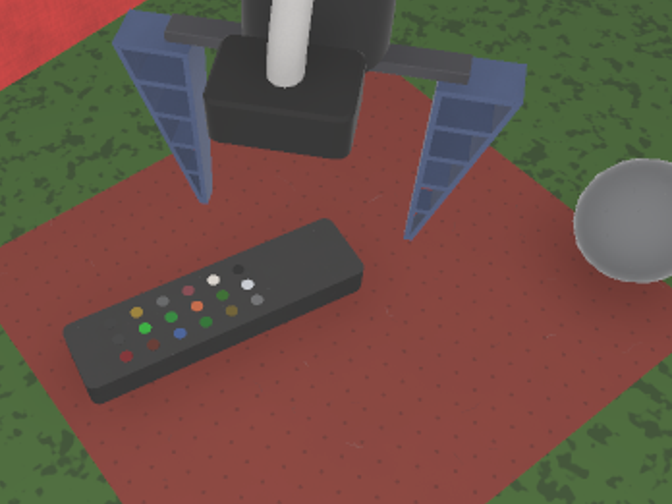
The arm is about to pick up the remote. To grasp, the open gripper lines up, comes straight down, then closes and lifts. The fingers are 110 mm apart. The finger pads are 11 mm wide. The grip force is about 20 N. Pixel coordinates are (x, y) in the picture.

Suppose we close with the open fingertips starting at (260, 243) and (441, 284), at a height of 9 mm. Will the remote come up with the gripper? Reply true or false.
false
